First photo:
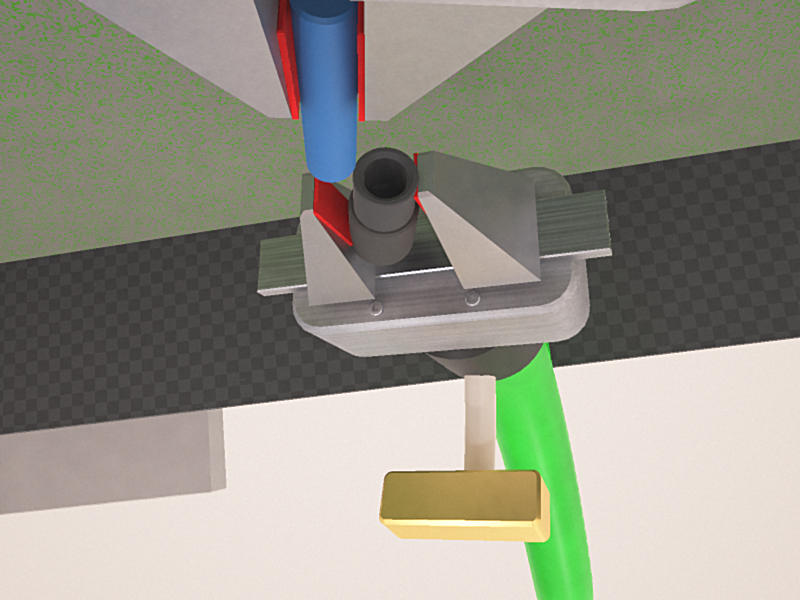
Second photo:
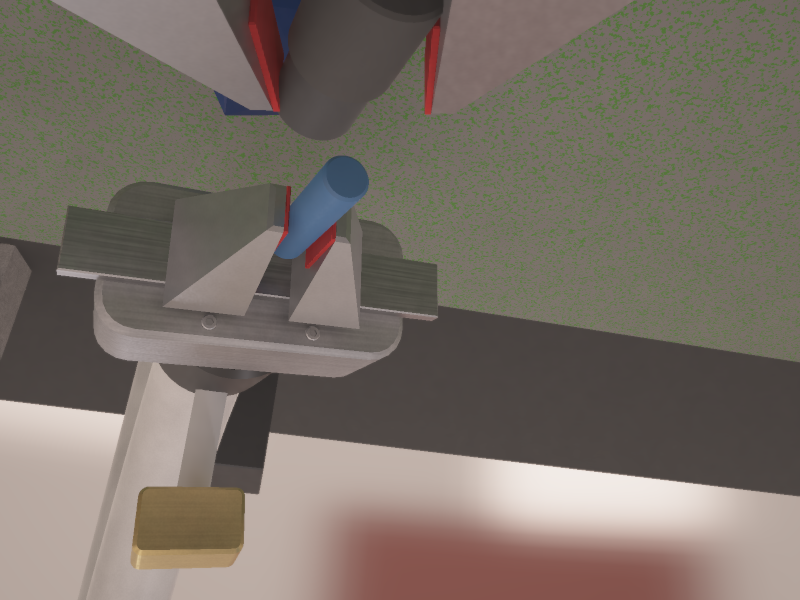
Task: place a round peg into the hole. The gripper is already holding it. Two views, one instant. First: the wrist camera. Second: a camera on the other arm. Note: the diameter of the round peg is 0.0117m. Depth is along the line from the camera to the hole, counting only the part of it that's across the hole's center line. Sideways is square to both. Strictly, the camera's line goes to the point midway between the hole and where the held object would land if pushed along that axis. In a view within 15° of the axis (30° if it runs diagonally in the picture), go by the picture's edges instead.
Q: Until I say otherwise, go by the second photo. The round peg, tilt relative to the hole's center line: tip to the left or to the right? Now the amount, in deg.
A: 2 deg right

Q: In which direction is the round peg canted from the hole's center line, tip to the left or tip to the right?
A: right

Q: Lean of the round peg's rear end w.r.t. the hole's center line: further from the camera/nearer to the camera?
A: further

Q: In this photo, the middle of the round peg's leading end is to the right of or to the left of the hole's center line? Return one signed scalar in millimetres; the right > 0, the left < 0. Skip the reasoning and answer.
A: 15

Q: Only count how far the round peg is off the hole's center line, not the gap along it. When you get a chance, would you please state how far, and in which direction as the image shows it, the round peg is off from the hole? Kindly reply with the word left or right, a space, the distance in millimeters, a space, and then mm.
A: right 15 mm
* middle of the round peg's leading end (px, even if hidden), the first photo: (331,162)
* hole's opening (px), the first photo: (385,175)
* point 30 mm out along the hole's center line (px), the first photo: (390,112)
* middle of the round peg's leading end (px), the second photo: (347,177)
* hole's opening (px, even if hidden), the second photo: (314,102)
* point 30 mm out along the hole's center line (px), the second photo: (279,165)
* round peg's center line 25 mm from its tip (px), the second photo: (314,211)
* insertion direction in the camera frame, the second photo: [0.40, -0.28, -0.87]
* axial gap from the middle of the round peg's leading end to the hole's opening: 18 mm
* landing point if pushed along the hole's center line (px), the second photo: (374,142)
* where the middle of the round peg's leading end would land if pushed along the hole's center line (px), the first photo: (334,195)

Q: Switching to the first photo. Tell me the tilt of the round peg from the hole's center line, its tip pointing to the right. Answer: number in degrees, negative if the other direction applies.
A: -1

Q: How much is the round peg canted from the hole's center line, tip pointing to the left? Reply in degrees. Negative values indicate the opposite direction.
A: 1
